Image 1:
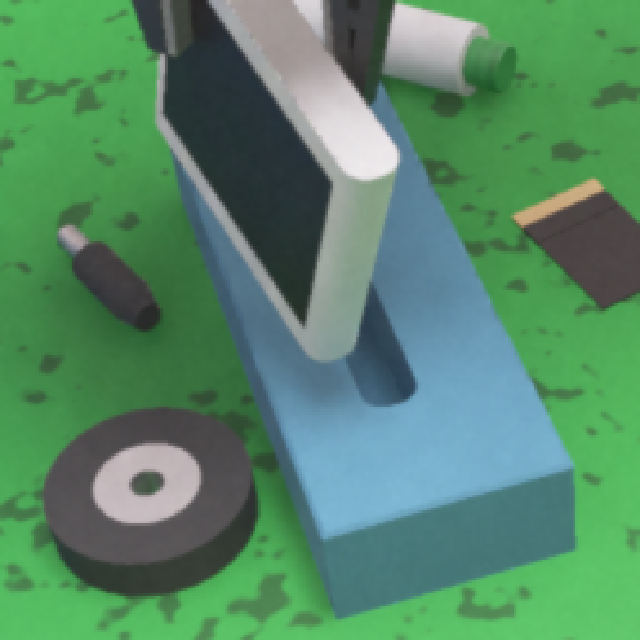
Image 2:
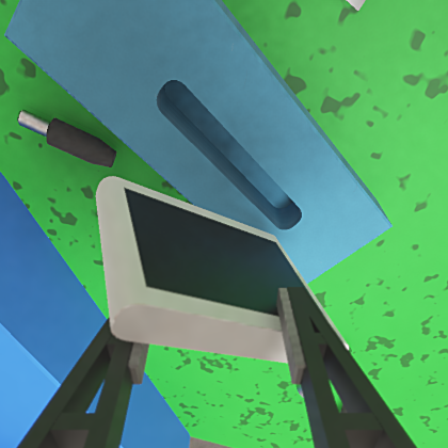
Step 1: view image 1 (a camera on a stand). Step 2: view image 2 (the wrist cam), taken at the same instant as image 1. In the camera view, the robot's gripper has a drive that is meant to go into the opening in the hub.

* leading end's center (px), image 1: (253, 228)
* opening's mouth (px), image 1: (348, 295)
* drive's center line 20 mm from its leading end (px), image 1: (264, 153)
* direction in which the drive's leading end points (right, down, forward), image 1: [-0.17, 0.43, 0.89]
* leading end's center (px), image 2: (197, 222)
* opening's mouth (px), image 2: (236, 164)
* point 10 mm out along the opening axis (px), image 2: (235, 177)
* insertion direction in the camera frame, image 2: [0.05, -0.68, 0.73]
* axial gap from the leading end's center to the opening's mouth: 20 mm
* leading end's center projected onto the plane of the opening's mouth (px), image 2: (202, 193)
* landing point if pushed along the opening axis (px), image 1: (269, 313)

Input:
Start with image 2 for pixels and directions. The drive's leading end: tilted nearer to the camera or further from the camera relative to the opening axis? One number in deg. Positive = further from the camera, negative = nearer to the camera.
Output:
-2

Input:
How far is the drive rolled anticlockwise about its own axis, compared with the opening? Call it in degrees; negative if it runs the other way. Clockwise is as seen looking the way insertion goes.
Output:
15

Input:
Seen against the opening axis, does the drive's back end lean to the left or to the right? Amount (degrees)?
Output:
19 degrees right

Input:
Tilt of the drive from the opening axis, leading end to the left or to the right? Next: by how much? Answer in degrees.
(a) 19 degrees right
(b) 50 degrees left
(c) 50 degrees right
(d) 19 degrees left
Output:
d

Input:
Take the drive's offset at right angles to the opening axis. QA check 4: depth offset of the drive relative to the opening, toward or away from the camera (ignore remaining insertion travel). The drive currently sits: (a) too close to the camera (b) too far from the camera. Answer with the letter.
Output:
b

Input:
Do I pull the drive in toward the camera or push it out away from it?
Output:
Pull it in toward the camera, 11 mm.

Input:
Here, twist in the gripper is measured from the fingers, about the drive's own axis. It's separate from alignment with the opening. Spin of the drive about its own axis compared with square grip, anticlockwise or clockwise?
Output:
clockwise

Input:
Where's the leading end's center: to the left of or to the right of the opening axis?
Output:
left

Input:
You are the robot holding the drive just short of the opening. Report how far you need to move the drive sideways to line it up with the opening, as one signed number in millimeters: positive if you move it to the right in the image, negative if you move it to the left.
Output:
+10 mm

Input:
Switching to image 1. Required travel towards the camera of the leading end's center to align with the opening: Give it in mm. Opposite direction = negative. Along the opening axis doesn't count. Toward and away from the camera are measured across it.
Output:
-1

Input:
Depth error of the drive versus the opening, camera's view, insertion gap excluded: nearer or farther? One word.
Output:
nearer
